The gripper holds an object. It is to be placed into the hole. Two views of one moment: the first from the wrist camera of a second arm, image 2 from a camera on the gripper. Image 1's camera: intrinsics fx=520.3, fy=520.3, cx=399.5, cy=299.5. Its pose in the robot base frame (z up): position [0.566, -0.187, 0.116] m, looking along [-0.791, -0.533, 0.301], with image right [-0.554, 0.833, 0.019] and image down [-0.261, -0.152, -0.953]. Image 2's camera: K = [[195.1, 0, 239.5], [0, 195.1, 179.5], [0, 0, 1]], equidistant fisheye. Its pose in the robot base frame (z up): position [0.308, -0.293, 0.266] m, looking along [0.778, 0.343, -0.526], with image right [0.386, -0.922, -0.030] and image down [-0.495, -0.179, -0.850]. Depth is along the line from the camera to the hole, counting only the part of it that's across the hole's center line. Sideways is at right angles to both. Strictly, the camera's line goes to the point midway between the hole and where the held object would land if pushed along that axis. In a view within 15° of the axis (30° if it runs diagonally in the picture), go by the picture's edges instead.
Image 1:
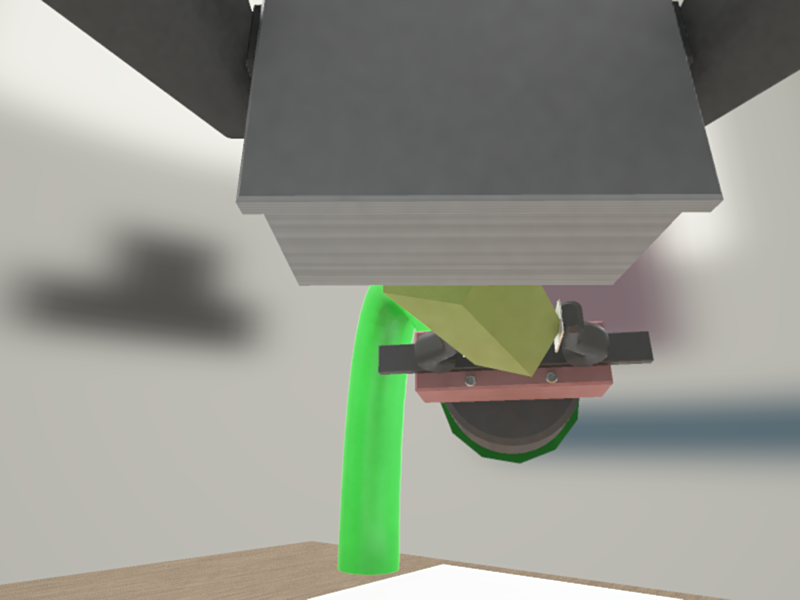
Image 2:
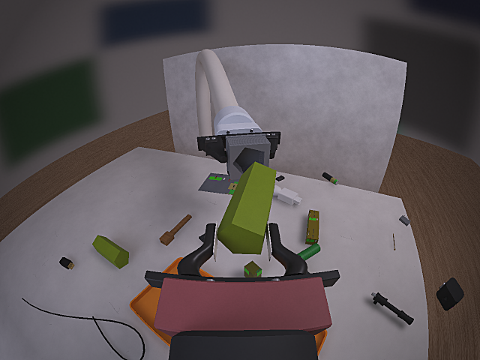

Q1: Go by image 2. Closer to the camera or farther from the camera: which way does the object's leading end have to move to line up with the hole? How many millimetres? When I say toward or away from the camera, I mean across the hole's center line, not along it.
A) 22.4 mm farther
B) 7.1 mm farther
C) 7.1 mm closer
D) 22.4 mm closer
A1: B
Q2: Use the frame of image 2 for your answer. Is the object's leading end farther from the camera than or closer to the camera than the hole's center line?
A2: closer
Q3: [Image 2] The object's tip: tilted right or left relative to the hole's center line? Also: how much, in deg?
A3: right, 23.0°
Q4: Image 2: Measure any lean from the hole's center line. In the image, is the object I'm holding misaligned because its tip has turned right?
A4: Yes
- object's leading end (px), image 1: (437, 243)
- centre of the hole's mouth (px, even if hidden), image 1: (450, 160)
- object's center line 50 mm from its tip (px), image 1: (492, 308)
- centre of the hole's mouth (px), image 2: (250, 162)
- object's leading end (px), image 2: (260, 178)
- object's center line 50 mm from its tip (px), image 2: (248, 214)
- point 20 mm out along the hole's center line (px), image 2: (254, 171)
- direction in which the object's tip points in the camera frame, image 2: [0.25, -0.57, 0.78]
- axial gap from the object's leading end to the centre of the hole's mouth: 44.1 mm
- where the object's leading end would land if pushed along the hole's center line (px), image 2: (249, 156)
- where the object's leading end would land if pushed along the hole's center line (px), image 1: (451, 123)
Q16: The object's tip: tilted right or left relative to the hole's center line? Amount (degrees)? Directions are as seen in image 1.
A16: left, 24.6°
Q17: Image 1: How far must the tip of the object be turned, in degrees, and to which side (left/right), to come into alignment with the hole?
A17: 24.6 degrees, right
